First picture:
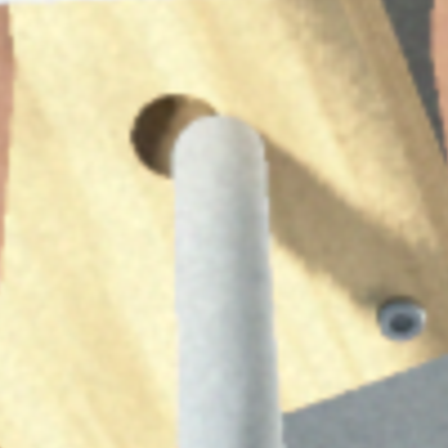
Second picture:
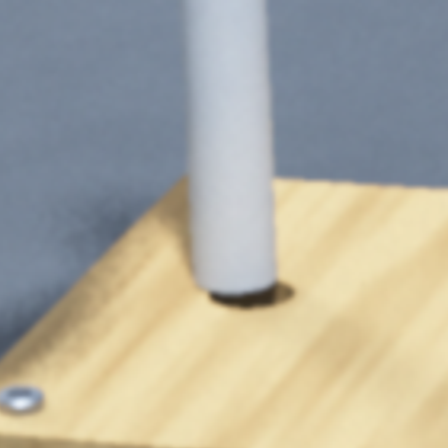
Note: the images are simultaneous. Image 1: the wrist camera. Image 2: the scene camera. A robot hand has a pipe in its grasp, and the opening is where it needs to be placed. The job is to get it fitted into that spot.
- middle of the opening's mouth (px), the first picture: [178, 137]
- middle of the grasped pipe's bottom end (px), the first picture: [219, 156]
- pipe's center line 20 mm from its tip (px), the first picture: [225, 305]
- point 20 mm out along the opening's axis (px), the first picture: [181, 285]
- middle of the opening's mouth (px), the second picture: [251, 293]
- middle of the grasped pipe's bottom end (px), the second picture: [235, 277]
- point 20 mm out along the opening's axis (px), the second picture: [241, 74]
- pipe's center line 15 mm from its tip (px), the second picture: [227, 114]
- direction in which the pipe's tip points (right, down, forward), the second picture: [0.05, 0.91, 0.41]
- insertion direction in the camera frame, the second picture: [0.05, 0.91, 0.41]
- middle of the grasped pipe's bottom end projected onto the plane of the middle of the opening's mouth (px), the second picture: [236, 281]
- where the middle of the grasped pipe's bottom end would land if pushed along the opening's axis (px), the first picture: [218, 154]
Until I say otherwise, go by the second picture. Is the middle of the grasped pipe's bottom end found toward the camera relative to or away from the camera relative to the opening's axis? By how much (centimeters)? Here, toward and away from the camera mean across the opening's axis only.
0.34 cm away
